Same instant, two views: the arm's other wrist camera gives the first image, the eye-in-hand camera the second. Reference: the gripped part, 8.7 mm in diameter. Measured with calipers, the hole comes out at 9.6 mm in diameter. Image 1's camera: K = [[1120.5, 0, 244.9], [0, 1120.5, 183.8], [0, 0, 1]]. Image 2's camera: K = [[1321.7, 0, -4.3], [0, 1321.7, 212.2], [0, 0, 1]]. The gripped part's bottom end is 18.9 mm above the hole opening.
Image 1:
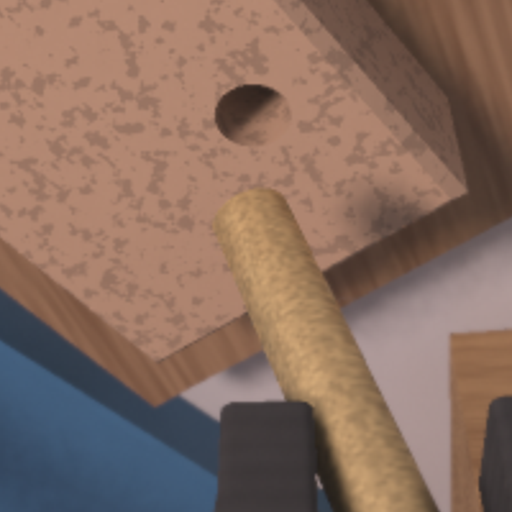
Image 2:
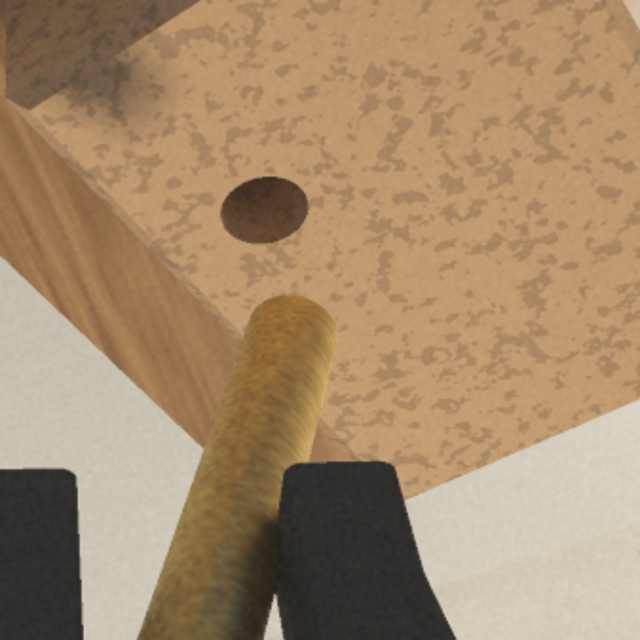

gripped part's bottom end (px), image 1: (250, 216)
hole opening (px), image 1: (253, 116)
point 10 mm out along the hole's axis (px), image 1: (252, 166)
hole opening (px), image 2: (264, 211)
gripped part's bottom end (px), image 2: (293, 332)
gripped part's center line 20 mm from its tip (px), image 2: (253, 463)
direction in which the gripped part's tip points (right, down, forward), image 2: [0.35, -0.49, 0.80]
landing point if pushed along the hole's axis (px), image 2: (265, 210)
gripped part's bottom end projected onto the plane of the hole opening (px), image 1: (252, 116)
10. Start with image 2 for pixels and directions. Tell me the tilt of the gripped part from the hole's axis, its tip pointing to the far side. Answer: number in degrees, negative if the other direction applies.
13.0
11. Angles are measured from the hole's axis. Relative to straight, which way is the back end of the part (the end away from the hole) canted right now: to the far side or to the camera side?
Camera side
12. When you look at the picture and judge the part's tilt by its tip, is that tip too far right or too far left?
The tip is too far right.
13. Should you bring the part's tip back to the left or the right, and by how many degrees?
The left, 16.5°
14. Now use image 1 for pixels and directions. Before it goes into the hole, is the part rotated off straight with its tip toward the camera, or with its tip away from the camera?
It's rotated with its tip toward the camera.
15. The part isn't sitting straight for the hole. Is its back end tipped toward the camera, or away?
Away
